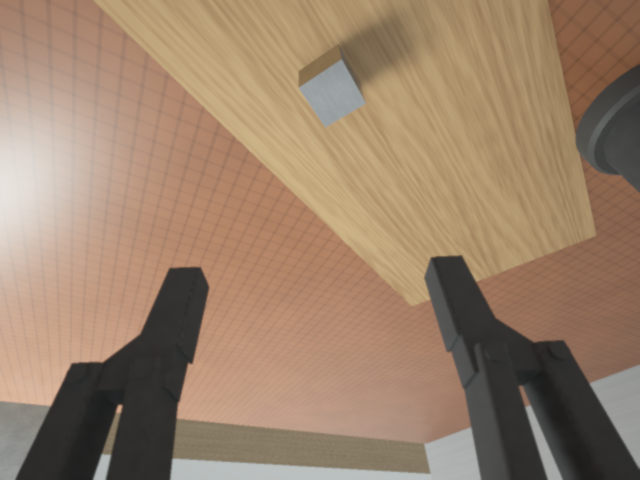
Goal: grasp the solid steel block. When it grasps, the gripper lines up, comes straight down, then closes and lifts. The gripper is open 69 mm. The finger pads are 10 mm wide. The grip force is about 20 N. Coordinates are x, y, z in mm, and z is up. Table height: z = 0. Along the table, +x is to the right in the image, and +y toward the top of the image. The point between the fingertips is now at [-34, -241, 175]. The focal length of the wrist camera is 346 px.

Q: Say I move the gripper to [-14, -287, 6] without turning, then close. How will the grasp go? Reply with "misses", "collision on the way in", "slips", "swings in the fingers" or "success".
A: misses

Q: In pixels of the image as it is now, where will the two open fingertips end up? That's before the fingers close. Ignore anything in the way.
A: [291, 131] and [383, 128]

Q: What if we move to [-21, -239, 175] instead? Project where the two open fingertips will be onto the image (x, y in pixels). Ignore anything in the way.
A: [246, 272] and [468, 262]

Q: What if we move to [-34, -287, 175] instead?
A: [232, 345] and [401, 337]

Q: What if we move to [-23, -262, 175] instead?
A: [250, 311] and [443, 303]

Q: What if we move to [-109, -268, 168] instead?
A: [26, 310] and [209, 301]
